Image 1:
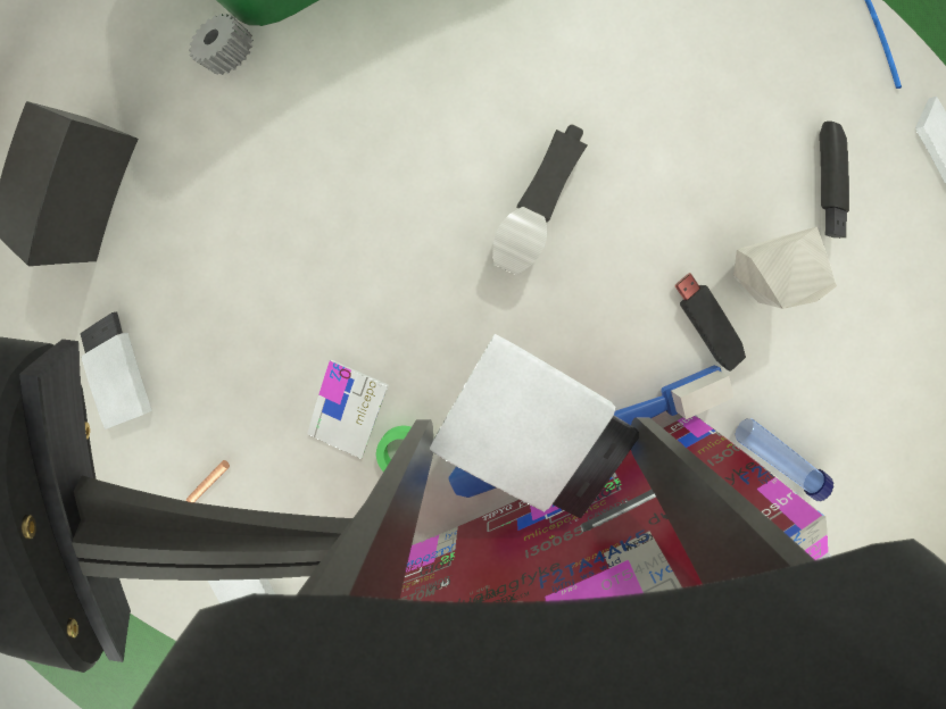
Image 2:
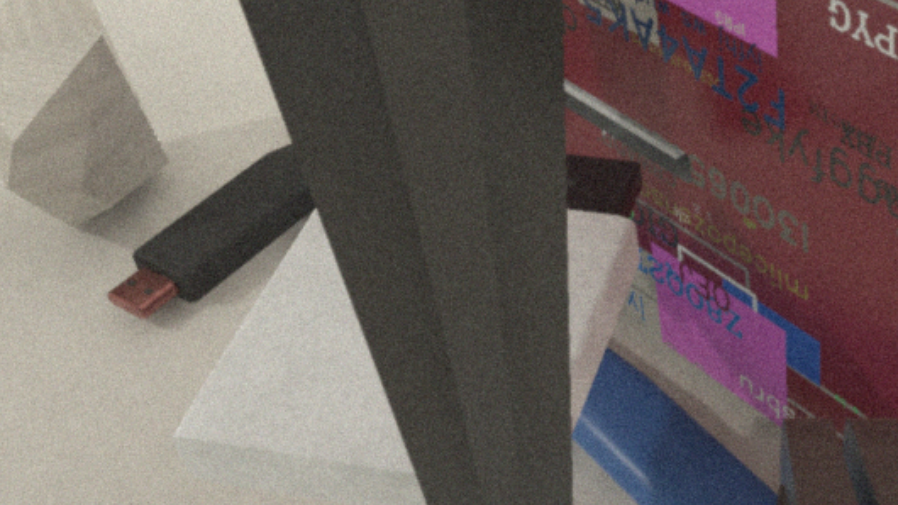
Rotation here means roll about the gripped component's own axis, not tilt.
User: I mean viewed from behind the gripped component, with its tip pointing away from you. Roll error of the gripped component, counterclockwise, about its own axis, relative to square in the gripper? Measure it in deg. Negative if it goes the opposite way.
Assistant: -3
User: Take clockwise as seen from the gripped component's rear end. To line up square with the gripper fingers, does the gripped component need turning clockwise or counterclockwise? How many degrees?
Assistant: 3° counterclockwise
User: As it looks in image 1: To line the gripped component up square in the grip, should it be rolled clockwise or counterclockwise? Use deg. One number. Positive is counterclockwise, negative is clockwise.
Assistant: 3
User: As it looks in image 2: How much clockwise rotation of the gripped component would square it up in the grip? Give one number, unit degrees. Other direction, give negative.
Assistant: -3
